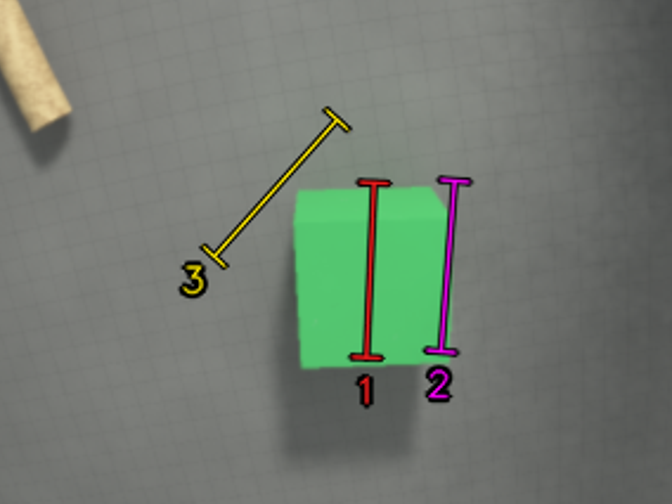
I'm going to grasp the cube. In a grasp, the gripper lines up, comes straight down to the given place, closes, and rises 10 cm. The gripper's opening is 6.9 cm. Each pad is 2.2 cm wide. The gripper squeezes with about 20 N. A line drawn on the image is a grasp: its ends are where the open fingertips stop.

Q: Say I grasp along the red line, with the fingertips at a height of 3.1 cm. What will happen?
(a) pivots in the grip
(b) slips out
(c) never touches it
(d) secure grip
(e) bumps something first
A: d
